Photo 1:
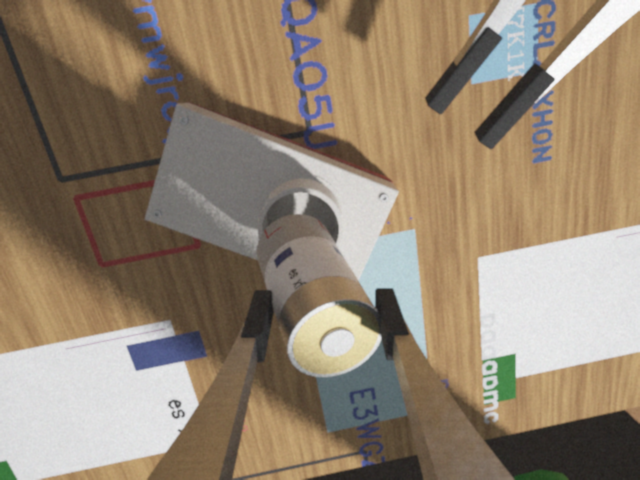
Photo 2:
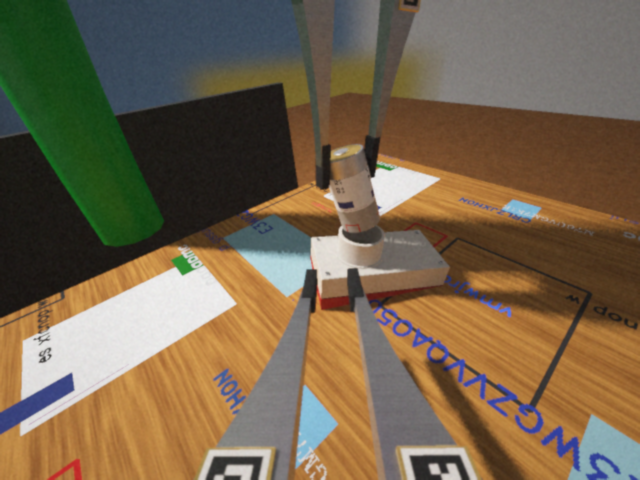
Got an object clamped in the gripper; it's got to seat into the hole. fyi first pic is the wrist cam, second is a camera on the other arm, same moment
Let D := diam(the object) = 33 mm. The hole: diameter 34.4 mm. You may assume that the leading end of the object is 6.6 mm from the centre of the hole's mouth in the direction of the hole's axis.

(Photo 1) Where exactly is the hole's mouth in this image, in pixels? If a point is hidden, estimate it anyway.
(300, 230)
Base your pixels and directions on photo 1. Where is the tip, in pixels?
(293, 247)
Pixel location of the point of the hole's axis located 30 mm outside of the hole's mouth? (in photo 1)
(297, 252)
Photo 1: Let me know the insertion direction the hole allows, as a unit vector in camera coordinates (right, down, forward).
[0.01, -0.32, 0.95]
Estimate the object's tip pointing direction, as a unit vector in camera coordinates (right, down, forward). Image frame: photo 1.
[-0.27, -0.50, 0.82]
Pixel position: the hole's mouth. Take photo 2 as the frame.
(361, 232)
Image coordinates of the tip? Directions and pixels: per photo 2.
(361, 221)
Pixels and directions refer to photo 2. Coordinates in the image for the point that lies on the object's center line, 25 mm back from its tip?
(353, 195)
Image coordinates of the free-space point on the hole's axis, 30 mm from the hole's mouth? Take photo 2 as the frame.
(366, 200)
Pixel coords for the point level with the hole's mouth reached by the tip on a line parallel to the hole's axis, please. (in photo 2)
(360, 228)
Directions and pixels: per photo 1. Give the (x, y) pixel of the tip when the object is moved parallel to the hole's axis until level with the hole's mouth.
(294, 242)
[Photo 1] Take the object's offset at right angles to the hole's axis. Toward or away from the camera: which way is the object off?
Away from the camera
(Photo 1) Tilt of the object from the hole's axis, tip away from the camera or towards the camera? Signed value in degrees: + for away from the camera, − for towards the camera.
-10
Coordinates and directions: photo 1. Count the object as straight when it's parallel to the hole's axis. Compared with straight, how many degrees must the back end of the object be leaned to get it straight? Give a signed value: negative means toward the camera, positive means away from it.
-10°
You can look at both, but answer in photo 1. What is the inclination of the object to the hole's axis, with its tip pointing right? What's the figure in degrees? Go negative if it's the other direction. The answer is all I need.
-18
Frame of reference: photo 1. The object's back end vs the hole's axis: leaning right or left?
right
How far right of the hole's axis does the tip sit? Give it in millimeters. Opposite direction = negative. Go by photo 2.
-1.8
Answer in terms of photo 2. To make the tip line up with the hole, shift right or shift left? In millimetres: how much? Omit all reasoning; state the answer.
1.8 mm right
